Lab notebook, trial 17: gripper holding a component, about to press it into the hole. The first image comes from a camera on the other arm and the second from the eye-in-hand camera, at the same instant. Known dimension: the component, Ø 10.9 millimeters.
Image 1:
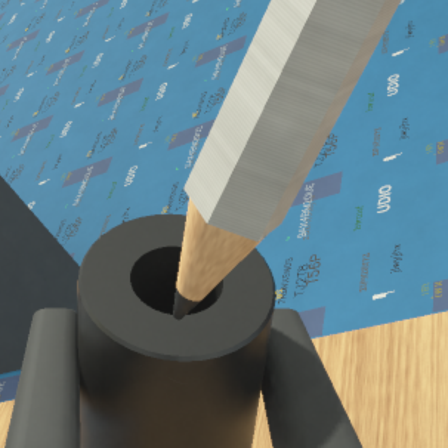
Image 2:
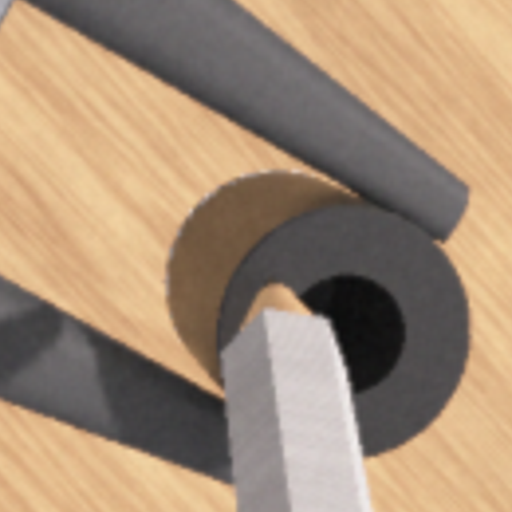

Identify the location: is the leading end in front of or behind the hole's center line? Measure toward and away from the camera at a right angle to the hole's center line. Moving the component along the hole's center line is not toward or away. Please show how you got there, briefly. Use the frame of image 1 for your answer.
Image 1: leading end at [177, 316], hole at [176, 279]
Image 2: leading end at [271, 282], hole at [345, 335]
Let g be the gap along the axis, d the offset away from image 1's camera, and s the offset to the right in image 1
s ≈ 0.4 mm
In image 1 it looks -4.0 mm out along the axis: 0.69 g + 0.72 d = -4.0
In image 2 it looks -8.2 mm out along the axis: 0.23 g + 0.97 d - 0.02 s = -8.2
Solving: g = 4.0 mm, d = -9.4 mm
Answer: in front
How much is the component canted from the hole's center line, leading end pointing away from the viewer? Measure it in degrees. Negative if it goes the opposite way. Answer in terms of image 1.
-8
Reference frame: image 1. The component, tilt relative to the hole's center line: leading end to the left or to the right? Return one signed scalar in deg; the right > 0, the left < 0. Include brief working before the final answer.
Leading end at [177, 316]
30 mm back along its center line: [285, 99]
If it were straight, that would be at [195, 101]
The difference has a component of 92.3 px to the right
At about 10.49 px/mm, that's 92.3 / 10.49 = 8.8 mm
Its back end leans asin(8.8 / 30) = 17° that way, so its leading end points to the left
Answer: -17
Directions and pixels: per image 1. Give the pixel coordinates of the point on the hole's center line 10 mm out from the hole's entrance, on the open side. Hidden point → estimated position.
[181, 219]
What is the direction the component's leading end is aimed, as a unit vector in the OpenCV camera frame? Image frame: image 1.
[-0.30, 0.83, 0.47]
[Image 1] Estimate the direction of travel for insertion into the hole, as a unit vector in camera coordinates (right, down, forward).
[0.01, 0.83, 0.56]
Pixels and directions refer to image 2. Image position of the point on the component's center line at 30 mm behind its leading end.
[294, 438]
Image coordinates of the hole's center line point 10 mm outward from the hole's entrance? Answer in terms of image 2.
[365, 350]
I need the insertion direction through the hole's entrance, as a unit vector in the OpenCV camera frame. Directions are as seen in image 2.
[-0.10, -0.21, 0.97]
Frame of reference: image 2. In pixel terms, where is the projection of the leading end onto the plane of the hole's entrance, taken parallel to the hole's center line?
[265, 277]
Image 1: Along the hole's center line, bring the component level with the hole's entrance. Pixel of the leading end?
[175, 339]
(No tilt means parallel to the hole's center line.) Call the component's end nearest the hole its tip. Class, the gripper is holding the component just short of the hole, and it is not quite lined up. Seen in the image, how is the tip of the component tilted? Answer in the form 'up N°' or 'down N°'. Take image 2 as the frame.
up 18°
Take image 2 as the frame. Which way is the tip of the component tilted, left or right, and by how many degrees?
Right, 5 degrees
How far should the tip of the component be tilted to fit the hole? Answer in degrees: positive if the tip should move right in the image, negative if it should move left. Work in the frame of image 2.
-5°
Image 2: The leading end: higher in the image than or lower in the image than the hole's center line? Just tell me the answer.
higher
